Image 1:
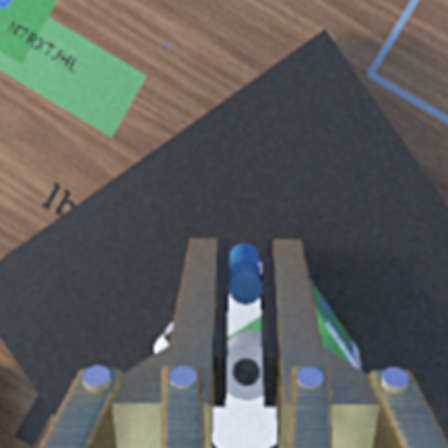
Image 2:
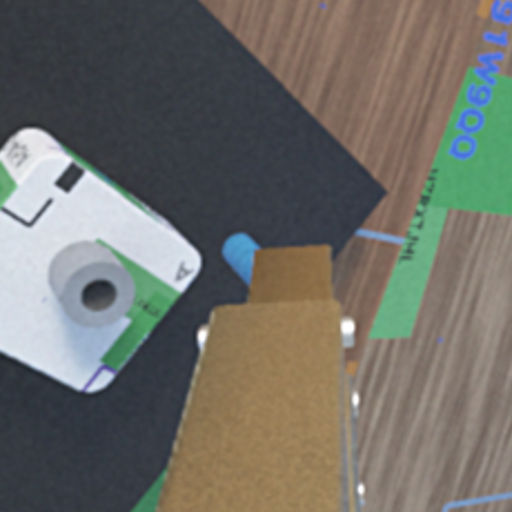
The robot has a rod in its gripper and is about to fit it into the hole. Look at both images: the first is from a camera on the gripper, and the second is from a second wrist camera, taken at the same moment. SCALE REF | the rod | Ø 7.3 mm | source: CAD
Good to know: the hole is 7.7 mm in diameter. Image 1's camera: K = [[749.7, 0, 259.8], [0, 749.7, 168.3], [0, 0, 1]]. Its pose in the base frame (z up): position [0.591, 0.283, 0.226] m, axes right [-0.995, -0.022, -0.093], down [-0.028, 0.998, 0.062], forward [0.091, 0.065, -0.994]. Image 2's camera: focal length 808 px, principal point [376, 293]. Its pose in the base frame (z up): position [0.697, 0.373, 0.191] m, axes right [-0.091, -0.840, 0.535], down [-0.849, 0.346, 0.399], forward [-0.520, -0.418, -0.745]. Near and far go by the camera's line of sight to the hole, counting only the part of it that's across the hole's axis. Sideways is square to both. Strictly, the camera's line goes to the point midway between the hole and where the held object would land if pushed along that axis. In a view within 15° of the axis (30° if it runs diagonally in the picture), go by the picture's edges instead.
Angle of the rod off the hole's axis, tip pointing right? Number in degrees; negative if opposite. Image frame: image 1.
-7
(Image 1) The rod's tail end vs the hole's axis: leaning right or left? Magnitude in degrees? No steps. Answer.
Right, 7 degrees
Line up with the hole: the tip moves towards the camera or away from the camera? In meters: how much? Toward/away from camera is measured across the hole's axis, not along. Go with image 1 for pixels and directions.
Away, 0.0290 m
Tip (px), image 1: [244, 257]
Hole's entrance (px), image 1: [246, 372]
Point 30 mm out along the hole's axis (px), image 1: [231, 415]
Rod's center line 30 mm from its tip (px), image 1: [245, 281]
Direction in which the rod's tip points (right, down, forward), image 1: [-0.03, -0.07, 1.00]
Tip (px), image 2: [237, 248]
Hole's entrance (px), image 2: [99, 295]
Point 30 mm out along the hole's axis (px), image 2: [143, 359]
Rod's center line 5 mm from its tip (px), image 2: [247, 258]
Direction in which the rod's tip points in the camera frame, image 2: [-0.54, -0.50, 0.68]
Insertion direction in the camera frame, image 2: [-0.53, -0.40, 0.75]
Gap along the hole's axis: 0.0027 m
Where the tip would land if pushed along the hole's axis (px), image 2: [233, 244]
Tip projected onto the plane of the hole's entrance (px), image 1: [245, 255]
